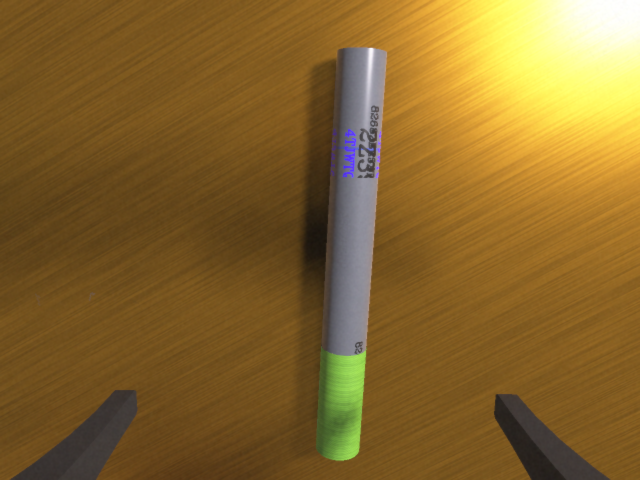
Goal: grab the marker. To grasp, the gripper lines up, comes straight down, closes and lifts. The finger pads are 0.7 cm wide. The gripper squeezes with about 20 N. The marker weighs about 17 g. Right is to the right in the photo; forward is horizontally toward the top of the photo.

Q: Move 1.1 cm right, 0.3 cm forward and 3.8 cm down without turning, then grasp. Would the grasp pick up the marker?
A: No

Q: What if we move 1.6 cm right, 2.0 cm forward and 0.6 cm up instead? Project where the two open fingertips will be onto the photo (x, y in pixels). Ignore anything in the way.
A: [189, 335] and [577, 339]

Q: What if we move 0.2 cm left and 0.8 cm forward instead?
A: [127, 372] and [488, 376]

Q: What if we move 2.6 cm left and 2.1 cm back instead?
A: [45, 471] and [392, 475]
